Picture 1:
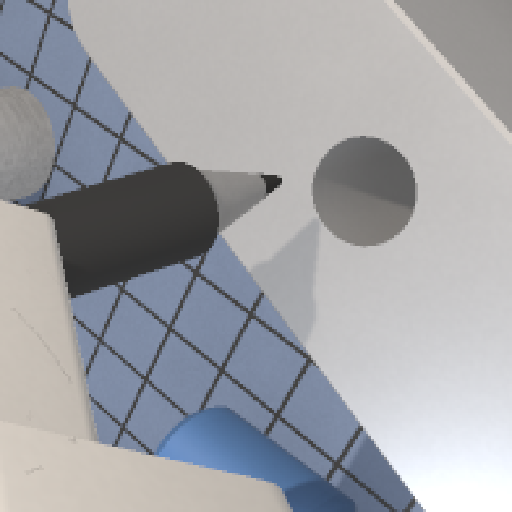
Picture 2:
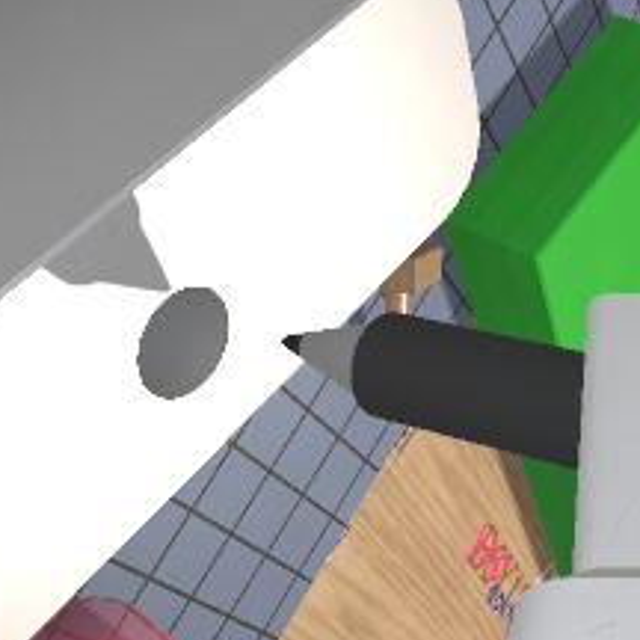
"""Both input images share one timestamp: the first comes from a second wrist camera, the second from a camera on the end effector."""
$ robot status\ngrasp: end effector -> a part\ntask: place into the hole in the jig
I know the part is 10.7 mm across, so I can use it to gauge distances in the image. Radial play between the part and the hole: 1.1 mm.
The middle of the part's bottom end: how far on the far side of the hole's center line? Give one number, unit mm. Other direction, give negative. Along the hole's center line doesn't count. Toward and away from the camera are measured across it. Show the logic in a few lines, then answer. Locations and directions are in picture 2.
Picture 2: leading end at (285, 340), hole at (185, 343)
Picture 1: leading end at (278, 180), hole at (362, 191)
Let g be the gap along the axis, d the offset away from picture 2's camera, and s the offset downward in picture 2
s ≈ -4.7 mm
In picture 2 it looks 8.6 mm out along the axis: 0.77 g + 0.64 d + 0.01 s = 8.6
In picture 1 it looks 7.9 mm out along the axis: 0.53 g - 0.49 d - 0.69 s = 7.9
Solving: g = 10.1 mm, d = 1.4 mm
Answer: 1.4
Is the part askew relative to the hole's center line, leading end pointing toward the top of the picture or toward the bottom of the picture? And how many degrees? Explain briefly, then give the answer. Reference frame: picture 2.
Leading end at (285, 340)
30 mm back along its center line: (521, 397)
If it were straight, that would be at (524, 449)
The difference has a component of 45.2 px toward the top of the picture
At about 10.47 px/mm, that's 45.2 / 10.47 = 4.3 mm
Its rear end leans asin(4.3 / 30) = 8° that way, so its leading end points toward the bottom of the picture
Answer: down, 8 deg
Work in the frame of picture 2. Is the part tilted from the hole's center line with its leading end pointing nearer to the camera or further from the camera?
further
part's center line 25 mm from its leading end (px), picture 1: (100, 235)
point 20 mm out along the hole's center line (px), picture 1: (256, 222)
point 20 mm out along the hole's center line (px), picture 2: (333, 413)
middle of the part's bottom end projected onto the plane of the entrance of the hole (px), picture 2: (212, 307)
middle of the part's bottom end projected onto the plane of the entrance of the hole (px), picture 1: (330, 167)
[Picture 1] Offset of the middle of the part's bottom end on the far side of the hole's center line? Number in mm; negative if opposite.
3.1
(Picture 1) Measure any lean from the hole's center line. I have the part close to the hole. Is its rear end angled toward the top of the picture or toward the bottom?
Bottom
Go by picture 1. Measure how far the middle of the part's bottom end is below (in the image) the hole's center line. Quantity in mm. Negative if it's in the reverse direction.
-3.8
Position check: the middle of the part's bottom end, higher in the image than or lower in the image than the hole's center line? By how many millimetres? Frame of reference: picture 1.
higher, 3.8 mm
